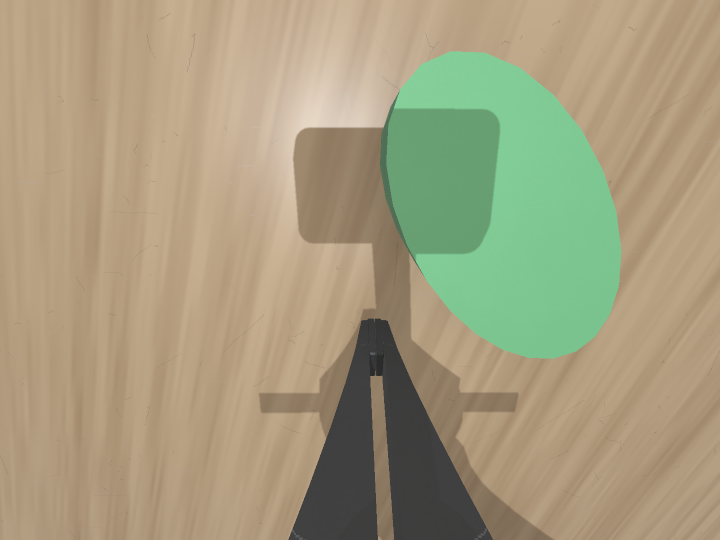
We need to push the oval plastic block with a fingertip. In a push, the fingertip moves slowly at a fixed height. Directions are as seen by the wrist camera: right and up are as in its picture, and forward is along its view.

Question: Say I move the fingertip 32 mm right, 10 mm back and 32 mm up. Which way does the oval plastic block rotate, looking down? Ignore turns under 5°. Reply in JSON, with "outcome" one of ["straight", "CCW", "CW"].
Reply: {"outcome": "straight"}

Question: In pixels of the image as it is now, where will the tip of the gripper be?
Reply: [463, 248]

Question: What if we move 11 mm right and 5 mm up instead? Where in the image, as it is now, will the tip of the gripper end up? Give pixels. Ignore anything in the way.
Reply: [401, 315]

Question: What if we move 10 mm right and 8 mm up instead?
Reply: [400, 308]
